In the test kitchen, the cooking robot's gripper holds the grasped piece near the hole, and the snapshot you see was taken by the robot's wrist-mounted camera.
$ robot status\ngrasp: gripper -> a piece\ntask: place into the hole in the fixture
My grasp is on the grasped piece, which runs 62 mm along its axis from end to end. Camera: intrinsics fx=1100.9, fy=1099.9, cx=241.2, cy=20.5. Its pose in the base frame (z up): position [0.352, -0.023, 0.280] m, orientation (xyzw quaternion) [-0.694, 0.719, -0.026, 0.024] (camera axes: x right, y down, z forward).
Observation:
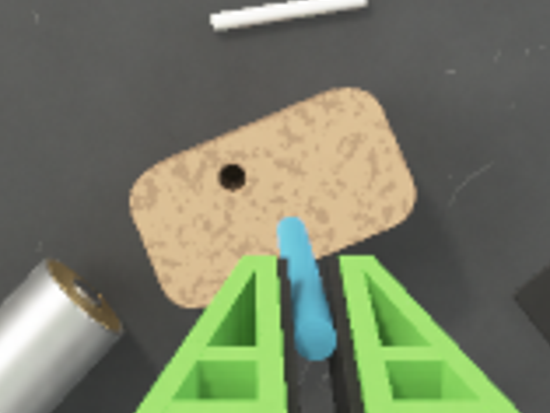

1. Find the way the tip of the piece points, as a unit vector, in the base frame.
[0.09, 0.00, -1.00]
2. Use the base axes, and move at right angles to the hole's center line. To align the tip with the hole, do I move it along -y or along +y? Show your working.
Move right ≈ -10.7 mm, along [-0.04, -1.00, 0.00]
Move toward the bottom of the picture ≈ -5.2 mm, along [-1.00, 0.04, 0.00]
y: -10.7 × -1.0 + -5.2 × 0.04 = 10.5 mm
Answer: +y
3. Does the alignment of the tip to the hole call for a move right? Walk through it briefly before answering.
Tip at x=291, y=230, hole at x=232, y=178
Gap along the axis ≈ 54.2 mm
Pushed straight in, it lands at x=280, y=201
Its miss has a component of 47.8 px right
Scale that way ≈ 4.47 px/mm
Offset = 47.8 / 4.47 = 10.7 mm
Answer: No
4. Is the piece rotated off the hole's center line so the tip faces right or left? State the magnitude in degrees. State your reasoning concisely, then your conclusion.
Tip at x=291, y=230
50 mm back along its center line: x=309, y=311
If it were straight, that would be at x=309, y=277
The difference has a component of 0.3 px left
At about 7.75 px/mm, that's 0.3 / 7.75 = 0.0 mm
Its rear end leans asin(0.0 / 50) = 0° that way
Answer: 0°
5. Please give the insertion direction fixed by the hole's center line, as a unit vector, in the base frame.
[0.00, 0.00, -1.00]
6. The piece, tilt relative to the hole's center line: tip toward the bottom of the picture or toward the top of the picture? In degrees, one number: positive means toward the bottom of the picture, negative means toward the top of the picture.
-5
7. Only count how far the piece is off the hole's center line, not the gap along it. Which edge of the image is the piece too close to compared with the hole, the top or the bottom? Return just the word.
bottom
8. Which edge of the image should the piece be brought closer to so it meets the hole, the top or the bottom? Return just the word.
top
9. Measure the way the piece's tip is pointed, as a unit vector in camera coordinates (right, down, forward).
[0.00, -0.02, 1.00]
